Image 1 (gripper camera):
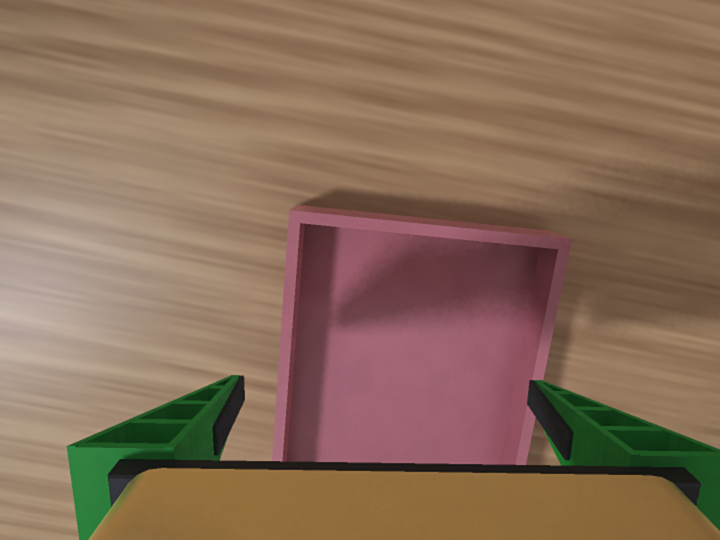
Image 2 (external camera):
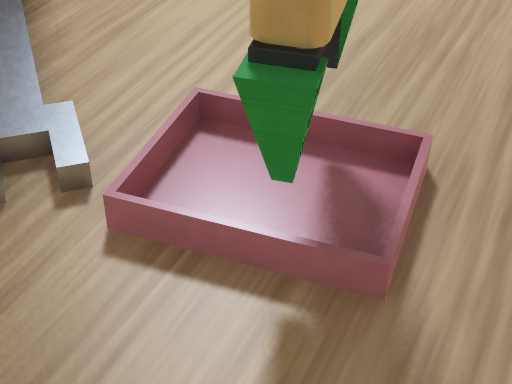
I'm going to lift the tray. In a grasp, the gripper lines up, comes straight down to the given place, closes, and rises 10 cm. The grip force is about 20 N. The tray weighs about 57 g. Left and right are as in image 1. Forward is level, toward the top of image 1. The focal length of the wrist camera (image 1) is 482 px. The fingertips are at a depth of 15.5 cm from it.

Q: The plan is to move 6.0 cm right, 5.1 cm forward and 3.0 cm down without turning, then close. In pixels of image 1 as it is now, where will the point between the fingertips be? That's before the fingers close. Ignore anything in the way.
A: [551, 221]

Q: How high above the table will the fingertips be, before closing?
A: 1.0 cm

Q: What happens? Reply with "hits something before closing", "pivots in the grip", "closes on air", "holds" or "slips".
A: hits something before closing
